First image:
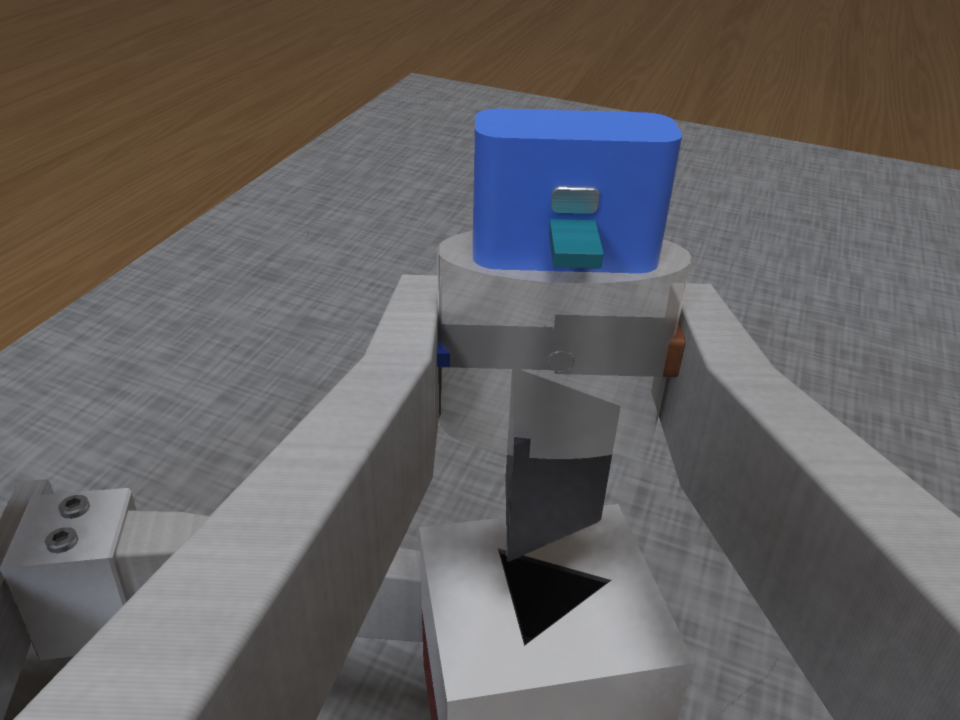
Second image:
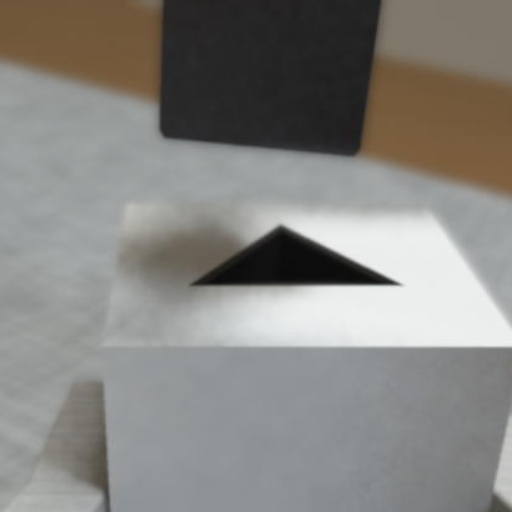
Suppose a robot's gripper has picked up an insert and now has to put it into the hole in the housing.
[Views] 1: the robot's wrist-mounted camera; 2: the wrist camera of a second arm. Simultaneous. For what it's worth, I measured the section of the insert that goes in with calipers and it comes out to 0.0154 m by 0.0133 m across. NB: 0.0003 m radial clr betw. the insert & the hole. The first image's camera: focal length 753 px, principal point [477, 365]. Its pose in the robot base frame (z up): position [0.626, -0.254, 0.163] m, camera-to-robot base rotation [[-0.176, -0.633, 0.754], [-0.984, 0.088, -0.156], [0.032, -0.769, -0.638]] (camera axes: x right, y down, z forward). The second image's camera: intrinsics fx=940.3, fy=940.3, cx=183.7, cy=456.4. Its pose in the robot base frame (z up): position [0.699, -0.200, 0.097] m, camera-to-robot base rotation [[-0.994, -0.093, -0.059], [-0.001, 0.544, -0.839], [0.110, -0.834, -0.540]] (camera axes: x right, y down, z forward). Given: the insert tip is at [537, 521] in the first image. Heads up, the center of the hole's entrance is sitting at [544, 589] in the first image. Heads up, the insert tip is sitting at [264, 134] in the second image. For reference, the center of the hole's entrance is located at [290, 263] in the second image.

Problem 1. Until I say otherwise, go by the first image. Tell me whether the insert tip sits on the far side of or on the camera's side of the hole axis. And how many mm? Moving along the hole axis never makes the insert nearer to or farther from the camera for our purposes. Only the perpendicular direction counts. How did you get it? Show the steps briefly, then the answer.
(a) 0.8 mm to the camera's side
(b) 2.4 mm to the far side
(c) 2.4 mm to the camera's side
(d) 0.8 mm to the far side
The first image: tip at [537, 521], hole at [544, 589]
The second image: tip at [264, 134], hole at [290, 263]
Let g be the gap along the axis, d the offset away from the first image's camera, and s the offset to the right in the first image
s ≈ -1.9 mm
In the first image it looks 9.0 mm out along the axis: 0.65 g + 0.76 d + 0.01 s = 9.0
In the second image it looks 9.9 mm out along the axis: 0.94 g + 0.07 d + 0.35 s = 9.9
Solving: g = 11.1 mm, d = 2.4 mm
Final answer: b
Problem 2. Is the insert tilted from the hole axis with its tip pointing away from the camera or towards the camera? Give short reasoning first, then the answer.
If it were straight, the insert would be seen about 45° from end-on
It's seen about 43° from end-on
Its back end leans 45 - 43 = 2° towards the camera, so its tip points away from the camera
Final answer: Away
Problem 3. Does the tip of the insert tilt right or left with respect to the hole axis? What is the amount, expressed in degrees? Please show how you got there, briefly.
Tip at [537, 521]
50 mm back along its center line: [570, 182]
If it were straight, that would be at [568, 174]
The difference has a component of 3.6 px right
At about 9.77 px/mm, that's 3.6 / 9.77 = 0.4 mm
Its back end leans asin(0.4 / 50) = 0° that way
Final answer: 0°
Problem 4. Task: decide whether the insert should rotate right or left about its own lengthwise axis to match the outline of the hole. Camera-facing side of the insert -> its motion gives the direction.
Right
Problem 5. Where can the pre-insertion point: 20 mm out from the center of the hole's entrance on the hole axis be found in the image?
[555, 486]
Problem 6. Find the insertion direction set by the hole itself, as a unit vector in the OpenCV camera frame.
[-0.02, 0.83, 0.55]
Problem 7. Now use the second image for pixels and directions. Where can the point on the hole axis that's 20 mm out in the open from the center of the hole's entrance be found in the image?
[307, 10]
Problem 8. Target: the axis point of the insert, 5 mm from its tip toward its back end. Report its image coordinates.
[270, 68]
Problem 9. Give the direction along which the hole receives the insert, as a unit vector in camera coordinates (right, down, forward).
[0.00, 0.84, 0.54]
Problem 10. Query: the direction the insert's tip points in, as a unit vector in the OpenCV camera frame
[-0.04, 0.84, 0.54]
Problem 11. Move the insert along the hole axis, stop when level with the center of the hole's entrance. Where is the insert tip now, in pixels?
[258, 267]
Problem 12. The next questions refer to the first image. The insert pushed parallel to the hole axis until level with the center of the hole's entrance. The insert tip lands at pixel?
[532, 574]
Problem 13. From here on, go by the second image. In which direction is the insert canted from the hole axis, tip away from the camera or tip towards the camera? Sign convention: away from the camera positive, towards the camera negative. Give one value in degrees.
0
